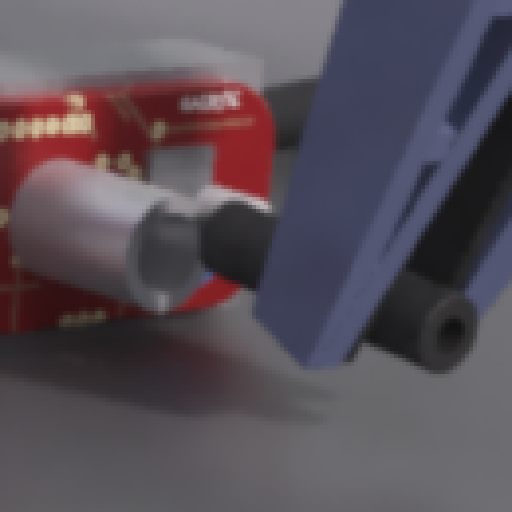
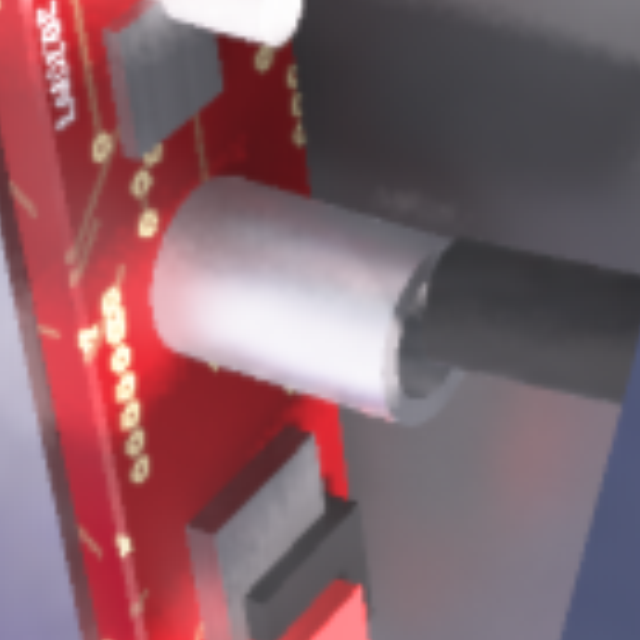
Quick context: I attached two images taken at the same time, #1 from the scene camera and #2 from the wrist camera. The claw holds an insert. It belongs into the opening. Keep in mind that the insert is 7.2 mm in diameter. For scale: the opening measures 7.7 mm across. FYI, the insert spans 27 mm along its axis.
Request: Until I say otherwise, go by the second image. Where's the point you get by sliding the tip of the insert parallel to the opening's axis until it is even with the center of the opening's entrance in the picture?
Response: (410, 288)

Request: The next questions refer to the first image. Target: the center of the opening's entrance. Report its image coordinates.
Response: (169, 253)

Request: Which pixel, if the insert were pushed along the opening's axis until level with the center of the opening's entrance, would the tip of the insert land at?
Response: (206, 230)

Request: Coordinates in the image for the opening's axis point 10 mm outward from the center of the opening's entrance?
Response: (248, 278)

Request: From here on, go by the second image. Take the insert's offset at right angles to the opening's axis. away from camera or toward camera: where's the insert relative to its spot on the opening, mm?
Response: toward camera, 4.3 mm

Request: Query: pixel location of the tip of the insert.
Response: (451, 301)

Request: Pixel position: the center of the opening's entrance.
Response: (433, 334)

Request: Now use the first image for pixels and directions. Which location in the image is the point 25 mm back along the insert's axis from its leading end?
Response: (430, 327)

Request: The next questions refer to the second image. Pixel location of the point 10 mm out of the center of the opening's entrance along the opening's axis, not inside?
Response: (588, 381)

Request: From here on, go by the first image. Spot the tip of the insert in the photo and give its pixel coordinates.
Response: (227, 236)

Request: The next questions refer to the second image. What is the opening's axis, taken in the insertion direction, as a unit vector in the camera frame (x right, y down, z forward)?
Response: [-0.90, -0.26, 0.36]

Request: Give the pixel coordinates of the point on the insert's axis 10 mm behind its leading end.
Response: (619, 337)
